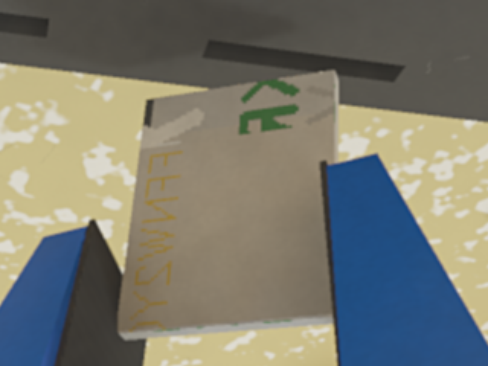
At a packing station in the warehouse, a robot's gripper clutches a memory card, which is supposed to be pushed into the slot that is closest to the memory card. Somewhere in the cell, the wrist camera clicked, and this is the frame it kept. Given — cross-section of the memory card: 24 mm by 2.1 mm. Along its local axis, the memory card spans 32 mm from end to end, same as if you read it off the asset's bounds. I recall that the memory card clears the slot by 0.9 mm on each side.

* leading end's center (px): (239, 89)
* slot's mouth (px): (304, 61)
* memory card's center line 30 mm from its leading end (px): (225, 311)
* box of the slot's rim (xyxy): [201, 39, 405, 82]
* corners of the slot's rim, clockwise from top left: (208, 39), (405, 65), (393, 82), (201, 57)
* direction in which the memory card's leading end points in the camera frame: [0.07, -0.85, 0.53]
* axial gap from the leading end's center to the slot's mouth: 5 mm
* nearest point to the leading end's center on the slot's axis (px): (306, 96)
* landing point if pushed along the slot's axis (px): (239, 54)
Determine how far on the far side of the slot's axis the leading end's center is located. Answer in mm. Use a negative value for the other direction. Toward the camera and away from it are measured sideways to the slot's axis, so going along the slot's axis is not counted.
-2
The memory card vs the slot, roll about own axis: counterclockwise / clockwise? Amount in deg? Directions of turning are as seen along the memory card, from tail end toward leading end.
counterclockwise, 32°
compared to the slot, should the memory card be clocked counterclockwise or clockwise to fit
clockwise
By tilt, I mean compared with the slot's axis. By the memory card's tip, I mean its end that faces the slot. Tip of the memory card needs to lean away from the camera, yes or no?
No
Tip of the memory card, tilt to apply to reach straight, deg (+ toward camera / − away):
6°
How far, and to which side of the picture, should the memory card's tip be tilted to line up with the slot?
4° to the left
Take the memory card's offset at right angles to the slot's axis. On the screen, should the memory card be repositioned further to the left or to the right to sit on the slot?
It should be repositioned further to the right.
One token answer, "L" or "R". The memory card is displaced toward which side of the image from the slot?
L
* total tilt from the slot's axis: 7°
